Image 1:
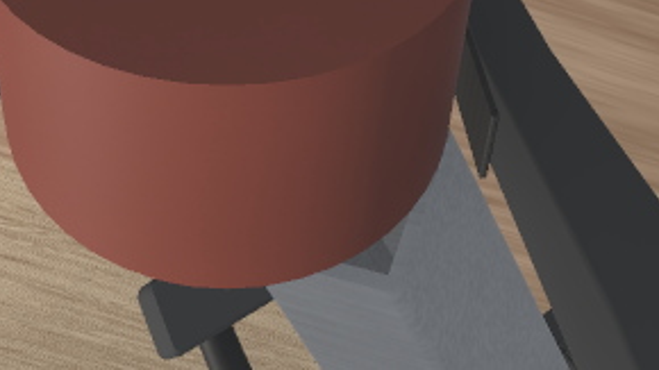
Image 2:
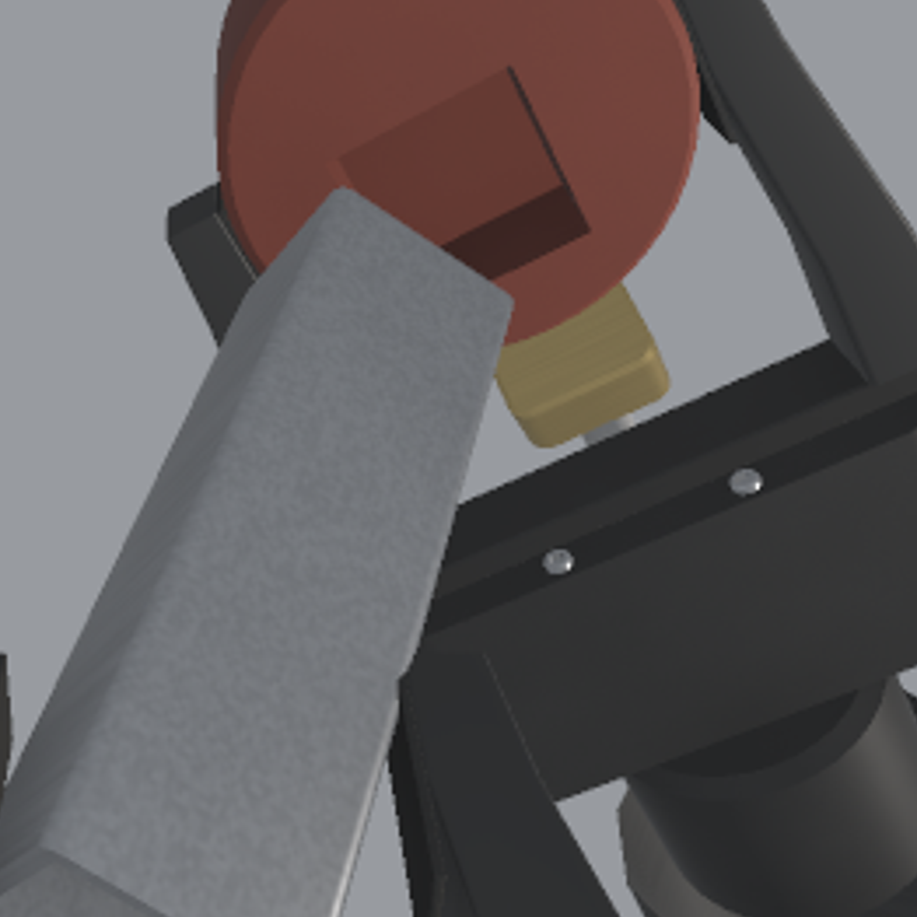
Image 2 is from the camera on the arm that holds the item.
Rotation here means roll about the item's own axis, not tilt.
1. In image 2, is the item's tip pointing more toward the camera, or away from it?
away

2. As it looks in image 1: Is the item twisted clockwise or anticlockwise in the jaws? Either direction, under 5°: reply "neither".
anticlockwise

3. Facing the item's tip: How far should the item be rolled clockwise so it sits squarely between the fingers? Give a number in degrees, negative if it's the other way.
27

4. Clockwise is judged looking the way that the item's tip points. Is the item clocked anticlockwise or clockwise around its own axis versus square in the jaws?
clockwise

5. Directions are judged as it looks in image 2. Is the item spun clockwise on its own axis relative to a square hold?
yes
